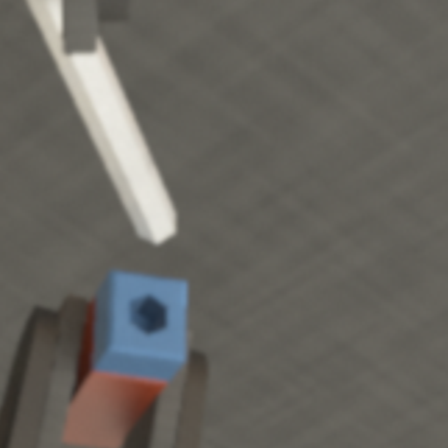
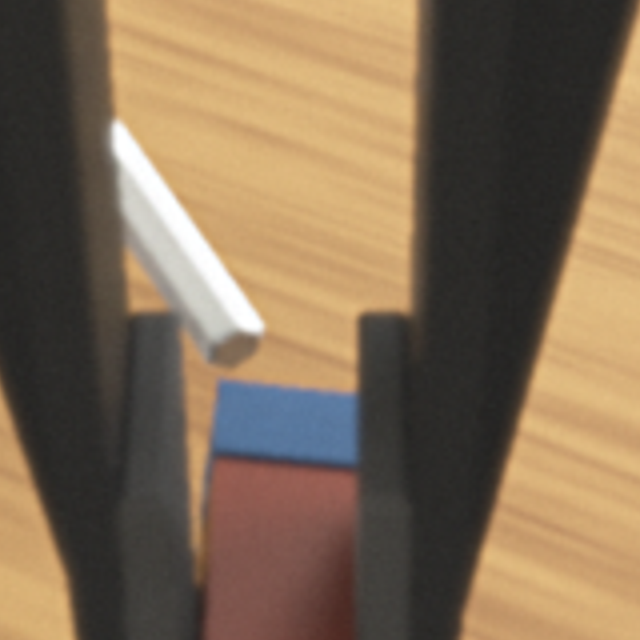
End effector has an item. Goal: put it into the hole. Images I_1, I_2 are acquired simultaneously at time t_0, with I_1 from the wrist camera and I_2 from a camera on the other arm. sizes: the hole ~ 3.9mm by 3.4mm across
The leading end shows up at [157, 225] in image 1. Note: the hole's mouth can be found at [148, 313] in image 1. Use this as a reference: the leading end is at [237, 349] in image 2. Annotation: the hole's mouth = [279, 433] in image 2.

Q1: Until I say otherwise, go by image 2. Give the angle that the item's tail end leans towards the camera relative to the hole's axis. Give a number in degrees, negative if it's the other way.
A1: 2
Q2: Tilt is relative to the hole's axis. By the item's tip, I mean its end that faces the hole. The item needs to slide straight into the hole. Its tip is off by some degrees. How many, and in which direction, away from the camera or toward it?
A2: 2 degrees, away from the camera.
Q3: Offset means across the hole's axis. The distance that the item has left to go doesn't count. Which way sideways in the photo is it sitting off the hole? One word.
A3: left
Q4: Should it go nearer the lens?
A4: Yes
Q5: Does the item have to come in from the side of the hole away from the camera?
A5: Yes
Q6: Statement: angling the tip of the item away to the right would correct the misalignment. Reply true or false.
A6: false
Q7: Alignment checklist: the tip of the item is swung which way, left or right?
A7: right
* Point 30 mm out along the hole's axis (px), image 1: [258, 154]
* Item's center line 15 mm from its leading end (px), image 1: [117, 136]
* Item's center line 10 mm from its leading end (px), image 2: [156, 232]
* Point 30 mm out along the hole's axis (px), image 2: [288, 64]
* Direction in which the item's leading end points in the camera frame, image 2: [0.48, 0.70, -0.53]
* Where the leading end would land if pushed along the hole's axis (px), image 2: [231, 478]
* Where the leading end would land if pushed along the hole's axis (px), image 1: [127, 272]
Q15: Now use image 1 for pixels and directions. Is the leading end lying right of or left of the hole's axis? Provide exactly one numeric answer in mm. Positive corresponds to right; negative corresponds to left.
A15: -1.9
